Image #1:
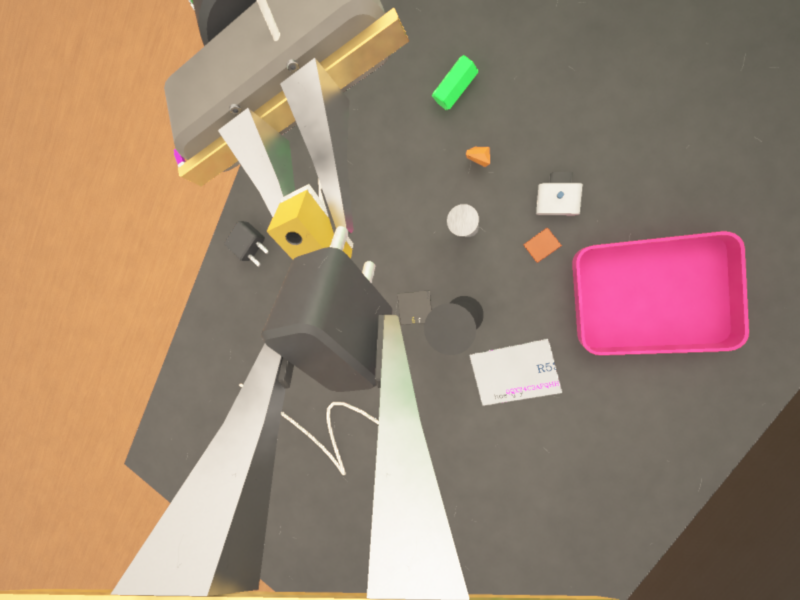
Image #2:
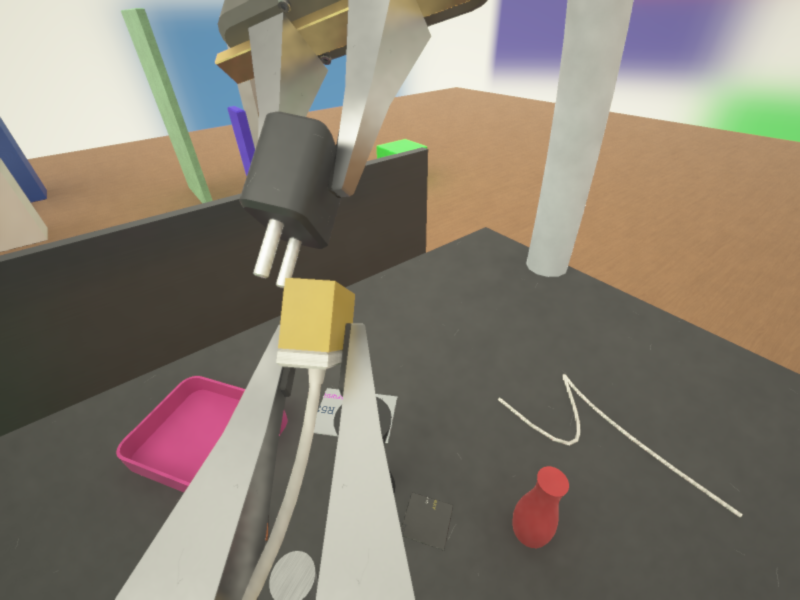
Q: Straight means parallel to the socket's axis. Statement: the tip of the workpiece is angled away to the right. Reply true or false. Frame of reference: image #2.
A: false
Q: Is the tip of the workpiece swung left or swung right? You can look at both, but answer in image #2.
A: It's swung left.
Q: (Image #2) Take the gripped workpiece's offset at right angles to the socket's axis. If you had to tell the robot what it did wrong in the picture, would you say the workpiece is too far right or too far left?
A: I'd say it's too far left.
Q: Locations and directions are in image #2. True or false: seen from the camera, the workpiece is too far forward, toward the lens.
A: False
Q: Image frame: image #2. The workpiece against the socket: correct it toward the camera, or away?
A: toward the camera
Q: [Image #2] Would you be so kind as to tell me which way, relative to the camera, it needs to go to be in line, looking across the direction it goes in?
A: Toward the camera
